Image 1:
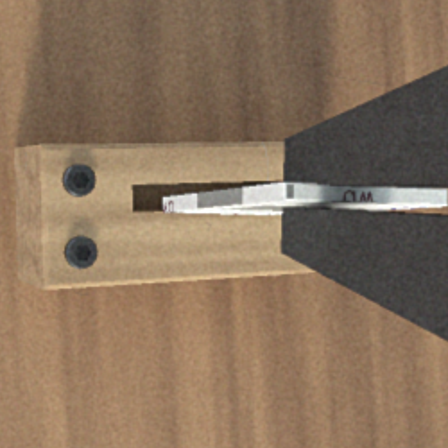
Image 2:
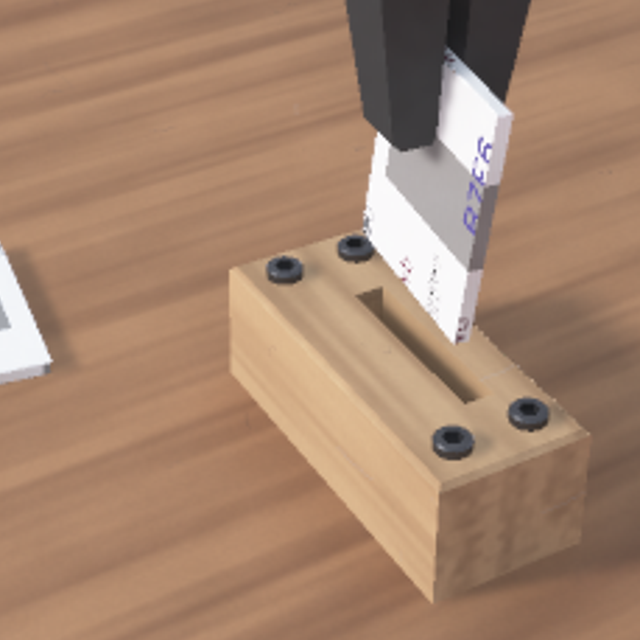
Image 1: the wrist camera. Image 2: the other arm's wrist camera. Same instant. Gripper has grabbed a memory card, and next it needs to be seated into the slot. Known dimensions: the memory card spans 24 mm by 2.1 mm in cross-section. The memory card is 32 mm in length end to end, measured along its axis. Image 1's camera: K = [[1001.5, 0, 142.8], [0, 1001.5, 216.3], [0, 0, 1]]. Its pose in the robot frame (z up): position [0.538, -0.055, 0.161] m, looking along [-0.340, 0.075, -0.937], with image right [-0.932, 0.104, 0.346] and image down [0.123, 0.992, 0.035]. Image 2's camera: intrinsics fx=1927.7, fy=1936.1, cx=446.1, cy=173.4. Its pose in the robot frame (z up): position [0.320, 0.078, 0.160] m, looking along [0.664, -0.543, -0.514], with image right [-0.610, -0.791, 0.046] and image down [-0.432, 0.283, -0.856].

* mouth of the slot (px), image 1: [211, 196]
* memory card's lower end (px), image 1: [234, 207]
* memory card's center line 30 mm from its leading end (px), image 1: [359, 195]
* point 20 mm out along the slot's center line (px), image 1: [270, 198]
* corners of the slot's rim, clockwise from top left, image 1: [132, 184], [285, 180], [285, 206], [132, 212]
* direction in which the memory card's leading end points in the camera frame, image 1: [-0.42, 0.04, 0.91]
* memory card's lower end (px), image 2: [413, 285]
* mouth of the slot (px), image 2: [422, 342]
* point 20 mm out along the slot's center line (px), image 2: [428, 207]
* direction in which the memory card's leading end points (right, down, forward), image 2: [-0.15, 0.83, 0.54]
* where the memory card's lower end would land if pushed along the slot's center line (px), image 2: [411, 345]
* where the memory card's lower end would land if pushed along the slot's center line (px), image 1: [209, 205]

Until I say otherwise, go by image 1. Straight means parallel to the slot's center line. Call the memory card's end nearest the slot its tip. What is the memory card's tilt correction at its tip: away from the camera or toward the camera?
The tip needs 4° away from the camera.

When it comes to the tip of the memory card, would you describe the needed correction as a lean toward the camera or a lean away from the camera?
Away

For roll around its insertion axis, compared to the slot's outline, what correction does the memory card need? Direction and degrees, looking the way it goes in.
Counterclockwise 3°

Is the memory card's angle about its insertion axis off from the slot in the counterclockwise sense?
No.
